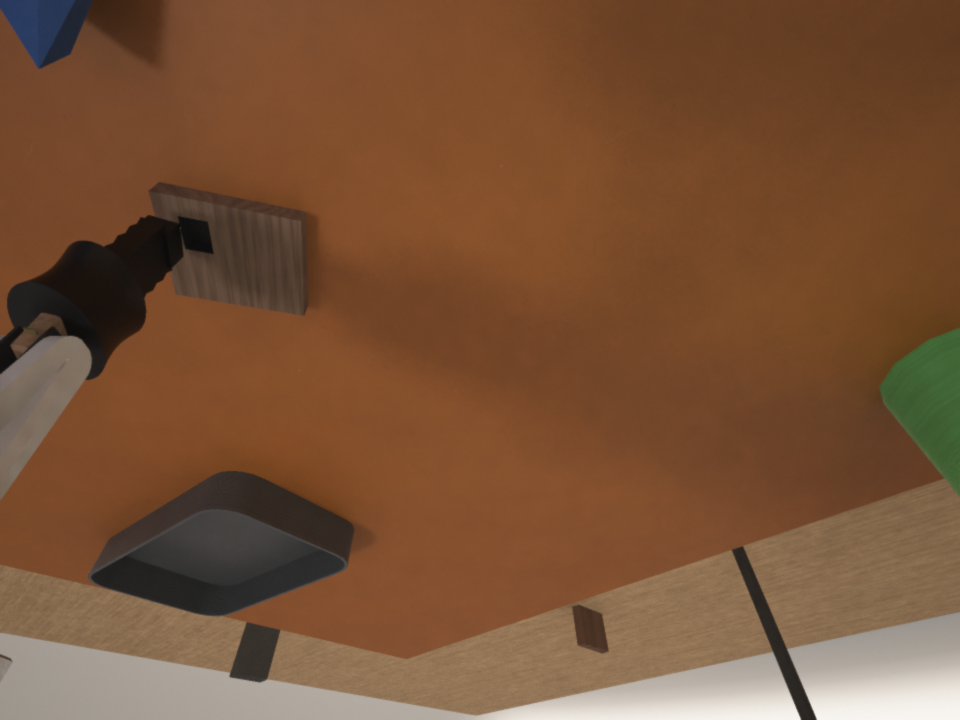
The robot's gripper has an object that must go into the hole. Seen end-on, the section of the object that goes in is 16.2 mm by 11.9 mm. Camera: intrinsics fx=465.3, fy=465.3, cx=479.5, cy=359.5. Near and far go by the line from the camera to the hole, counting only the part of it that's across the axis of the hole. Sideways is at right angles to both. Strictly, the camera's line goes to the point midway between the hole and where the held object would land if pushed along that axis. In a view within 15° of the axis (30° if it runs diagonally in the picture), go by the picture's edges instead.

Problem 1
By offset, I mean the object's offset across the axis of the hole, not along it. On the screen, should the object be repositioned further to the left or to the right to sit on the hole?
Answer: It should be repositioned further to the right.
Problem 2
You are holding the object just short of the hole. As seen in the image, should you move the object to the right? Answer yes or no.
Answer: Yes
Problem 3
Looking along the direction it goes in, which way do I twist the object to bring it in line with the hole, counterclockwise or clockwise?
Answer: Twist it 5° counterclockwise.
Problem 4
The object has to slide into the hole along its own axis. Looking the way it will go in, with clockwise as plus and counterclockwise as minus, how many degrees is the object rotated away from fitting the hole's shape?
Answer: +5°
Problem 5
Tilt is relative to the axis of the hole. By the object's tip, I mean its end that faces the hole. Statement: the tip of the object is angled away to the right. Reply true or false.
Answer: true
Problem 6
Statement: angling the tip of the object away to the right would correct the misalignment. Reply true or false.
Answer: false
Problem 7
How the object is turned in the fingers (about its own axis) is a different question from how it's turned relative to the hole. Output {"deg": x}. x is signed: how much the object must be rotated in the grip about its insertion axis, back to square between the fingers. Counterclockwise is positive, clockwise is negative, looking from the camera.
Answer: {"deg": 16}
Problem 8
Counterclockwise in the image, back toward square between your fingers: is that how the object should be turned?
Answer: Yes
